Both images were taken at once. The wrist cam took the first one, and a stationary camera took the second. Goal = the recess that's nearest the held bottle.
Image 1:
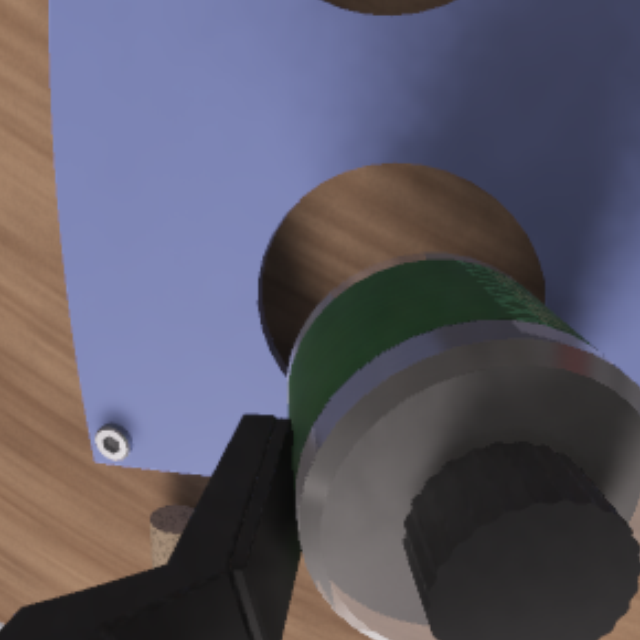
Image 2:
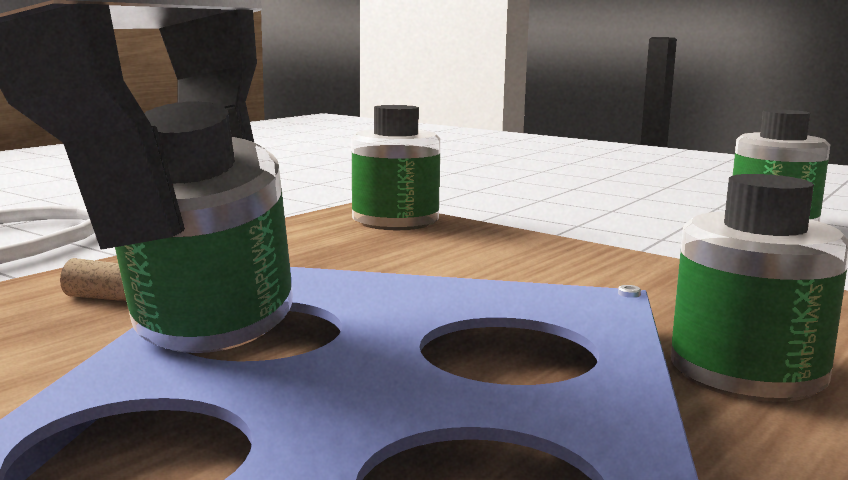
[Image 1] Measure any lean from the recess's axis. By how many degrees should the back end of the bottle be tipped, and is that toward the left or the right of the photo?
14°, toward the left.
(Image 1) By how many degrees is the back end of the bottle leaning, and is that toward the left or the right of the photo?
14°, toward the right.
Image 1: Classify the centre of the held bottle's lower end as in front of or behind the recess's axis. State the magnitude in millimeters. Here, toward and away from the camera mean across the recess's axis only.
Behind, 9 mm
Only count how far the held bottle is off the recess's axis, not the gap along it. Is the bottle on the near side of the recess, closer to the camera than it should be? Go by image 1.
No
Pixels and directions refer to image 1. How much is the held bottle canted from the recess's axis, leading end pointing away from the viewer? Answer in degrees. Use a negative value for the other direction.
4
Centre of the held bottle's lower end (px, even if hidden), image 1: (424, 381)
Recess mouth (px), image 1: (399, 307)
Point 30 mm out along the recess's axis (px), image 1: (375, 388)
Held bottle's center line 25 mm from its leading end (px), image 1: (464, 458)
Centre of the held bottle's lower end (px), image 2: (214, 310)
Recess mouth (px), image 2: (256, 328)
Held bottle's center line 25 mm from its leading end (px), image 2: (200, 224)
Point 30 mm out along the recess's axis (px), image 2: (252, 216)
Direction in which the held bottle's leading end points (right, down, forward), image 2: [0.01, 0.87, 0.48]
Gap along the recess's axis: 5 mm
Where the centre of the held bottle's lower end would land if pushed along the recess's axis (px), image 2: (215, 330)
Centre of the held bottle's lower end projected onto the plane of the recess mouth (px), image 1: (426, 367)
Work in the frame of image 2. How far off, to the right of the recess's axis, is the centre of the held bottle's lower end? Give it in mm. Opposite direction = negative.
-11
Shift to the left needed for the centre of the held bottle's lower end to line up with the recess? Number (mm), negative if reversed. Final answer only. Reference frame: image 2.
-11
